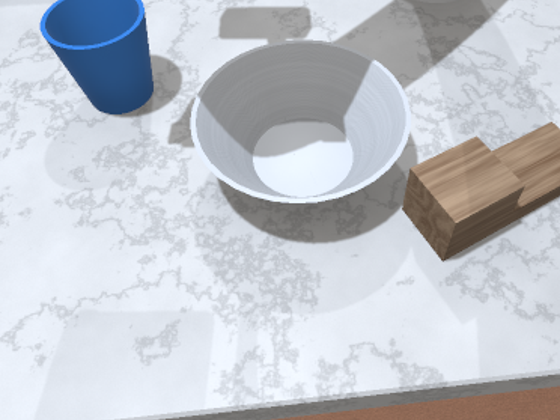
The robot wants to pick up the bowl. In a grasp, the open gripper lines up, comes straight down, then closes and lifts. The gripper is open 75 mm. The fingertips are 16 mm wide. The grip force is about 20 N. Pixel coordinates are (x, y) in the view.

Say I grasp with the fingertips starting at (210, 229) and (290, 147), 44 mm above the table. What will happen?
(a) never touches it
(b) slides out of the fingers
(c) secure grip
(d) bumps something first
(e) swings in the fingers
e
